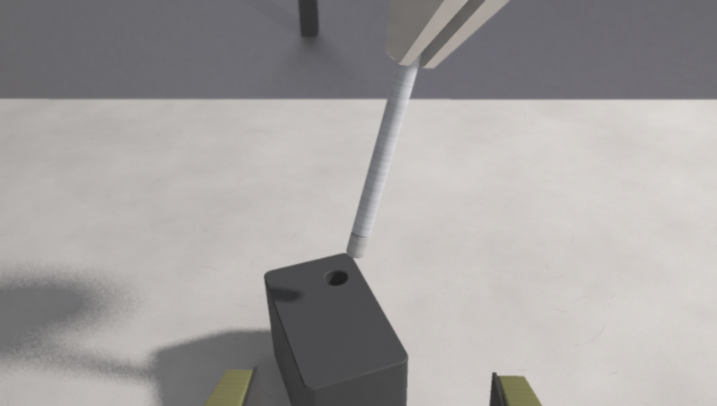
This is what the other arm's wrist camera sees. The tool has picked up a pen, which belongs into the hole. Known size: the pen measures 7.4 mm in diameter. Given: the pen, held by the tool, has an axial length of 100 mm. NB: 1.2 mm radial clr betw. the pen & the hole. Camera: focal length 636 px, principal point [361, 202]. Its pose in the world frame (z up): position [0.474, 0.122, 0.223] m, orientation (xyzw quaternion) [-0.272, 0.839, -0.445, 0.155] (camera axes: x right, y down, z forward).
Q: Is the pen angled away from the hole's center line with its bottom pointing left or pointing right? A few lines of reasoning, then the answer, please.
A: Bottom at [354, 255]
50 mm back along its center line: [388, 134]
If it were straight, that would be at [350, 141]
The difference has a component of 39.0 px right
At about 2.83 px/mm, that's 39.0 / 2.83 = 13.8 mm
Its rear end leans asin(13.8 / 50) = 16° that way, so its bottom points left
Answer: left

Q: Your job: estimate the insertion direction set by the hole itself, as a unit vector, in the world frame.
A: [0.00, 0.00, -1.00]

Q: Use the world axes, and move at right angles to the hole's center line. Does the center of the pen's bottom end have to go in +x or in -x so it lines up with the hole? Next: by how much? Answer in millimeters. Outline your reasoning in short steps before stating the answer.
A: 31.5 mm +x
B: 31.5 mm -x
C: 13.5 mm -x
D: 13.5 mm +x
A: Move right ≈ -8.0 mm, along [-0.77, -0.63, 0.00]
Move away from the camera ≈ 11.7 mm, along [0.63, -0.77, 0.00]
x: -8.0 × -0.77 + 11.7 × 0.63 = 13.5 mm
Answer: D

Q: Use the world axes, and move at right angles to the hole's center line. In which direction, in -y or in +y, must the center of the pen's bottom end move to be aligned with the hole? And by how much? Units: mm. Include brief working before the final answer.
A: Move right ≈ -8.0 mm, along [-0.77, -0.63, 0.00]
Move away from the camera ≈ 11.7 mm, along [0.63, -0.77, 0.00]
y: -8.0 × -0.63 + 11.7 × -0.77 = -4.0 mm
Answer: -y, 4.0 mm

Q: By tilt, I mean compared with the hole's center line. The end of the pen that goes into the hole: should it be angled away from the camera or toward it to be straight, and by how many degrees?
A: Away from the camera, 12°

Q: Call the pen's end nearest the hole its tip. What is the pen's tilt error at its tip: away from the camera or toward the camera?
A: The tip is off by 12° toward the camera.

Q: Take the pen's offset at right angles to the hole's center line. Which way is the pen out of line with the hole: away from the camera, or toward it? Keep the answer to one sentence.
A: It is out of line toward the camera.

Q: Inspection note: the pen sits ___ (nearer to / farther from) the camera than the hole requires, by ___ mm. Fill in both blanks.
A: Nearer to, 11.7 mm

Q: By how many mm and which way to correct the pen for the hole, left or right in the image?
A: 8.0 mm left

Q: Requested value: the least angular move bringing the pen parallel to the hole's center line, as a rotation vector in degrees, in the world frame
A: [-19, 5, 0]
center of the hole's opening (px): [335, 277]
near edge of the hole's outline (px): [336, 285]
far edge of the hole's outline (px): [335, 270]
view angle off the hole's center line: 50°
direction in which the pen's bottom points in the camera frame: [-0.25, 0.90, 0.35]
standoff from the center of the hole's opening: 21.0 mm
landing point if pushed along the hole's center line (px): [355, 295]
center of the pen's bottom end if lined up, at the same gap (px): [333, 237]
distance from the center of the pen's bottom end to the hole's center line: 14.2 mm
